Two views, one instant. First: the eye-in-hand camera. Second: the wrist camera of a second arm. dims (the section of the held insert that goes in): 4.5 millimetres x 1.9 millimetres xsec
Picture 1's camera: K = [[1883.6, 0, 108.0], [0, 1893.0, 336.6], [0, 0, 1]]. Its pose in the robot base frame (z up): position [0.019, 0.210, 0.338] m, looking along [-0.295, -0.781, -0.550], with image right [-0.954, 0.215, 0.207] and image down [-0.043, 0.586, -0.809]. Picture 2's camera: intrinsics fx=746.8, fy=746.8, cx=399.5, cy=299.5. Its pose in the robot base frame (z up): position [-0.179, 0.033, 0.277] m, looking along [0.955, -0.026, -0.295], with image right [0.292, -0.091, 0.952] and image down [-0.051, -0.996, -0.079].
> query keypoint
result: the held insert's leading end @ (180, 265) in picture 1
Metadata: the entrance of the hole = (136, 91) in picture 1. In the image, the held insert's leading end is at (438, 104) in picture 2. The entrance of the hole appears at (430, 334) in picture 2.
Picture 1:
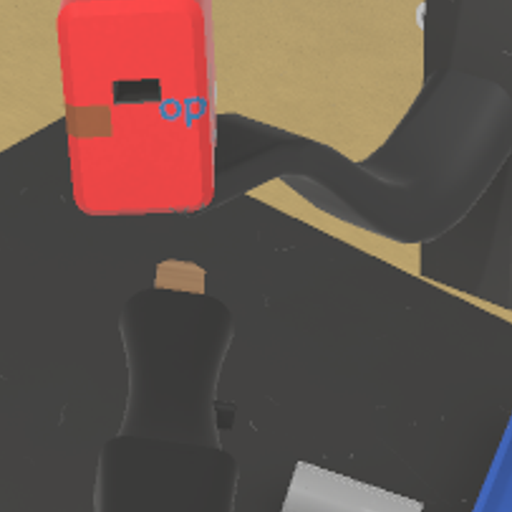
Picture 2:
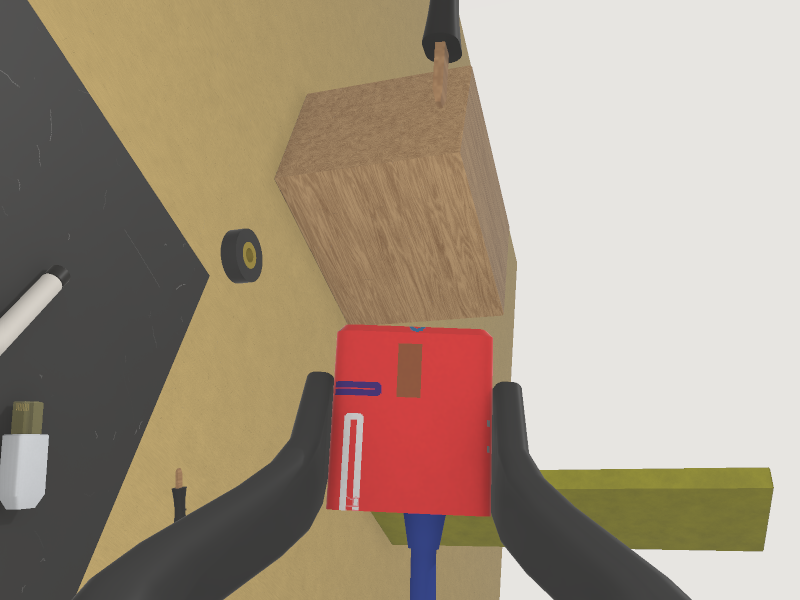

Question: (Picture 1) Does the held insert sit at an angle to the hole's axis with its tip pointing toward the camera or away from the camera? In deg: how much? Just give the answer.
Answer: Away, 1 deg

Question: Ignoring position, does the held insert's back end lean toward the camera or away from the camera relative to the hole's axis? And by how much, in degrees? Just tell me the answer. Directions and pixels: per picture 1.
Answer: Toward, 1 deg

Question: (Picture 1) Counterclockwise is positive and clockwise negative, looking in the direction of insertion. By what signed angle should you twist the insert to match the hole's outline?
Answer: +12°

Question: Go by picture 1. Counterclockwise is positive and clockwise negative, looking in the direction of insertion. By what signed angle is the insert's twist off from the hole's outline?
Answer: -12°

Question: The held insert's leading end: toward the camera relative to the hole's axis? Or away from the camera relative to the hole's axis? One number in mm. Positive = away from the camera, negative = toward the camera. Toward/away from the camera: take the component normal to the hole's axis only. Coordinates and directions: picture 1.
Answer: -1

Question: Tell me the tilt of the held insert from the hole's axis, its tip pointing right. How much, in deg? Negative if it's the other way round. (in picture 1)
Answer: 0

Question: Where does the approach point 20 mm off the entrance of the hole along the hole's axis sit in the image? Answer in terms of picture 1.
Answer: (128, 166)

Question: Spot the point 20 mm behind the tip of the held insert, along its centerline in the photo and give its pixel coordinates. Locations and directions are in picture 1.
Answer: (173, 371)

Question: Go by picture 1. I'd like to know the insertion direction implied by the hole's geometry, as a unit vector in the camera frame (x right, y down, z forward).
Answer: [0.06, -0.51, 0.86]

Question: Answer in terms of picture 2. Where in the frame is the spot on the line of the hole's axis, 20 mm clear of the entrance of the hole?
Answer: (434, 230)

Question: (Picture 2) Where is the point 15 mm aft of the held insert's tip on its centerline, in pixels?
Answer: (442, 34)

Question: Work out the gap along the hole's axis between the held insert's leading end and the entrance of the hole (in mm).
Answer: 43 mm

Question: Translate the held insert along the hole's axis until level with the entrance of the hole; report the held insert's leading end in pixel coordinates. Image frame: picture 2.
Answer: (431, 328)

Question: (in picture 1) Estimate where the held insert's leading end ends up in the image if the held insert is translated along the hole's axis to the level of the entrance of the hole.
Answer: (190, 88)
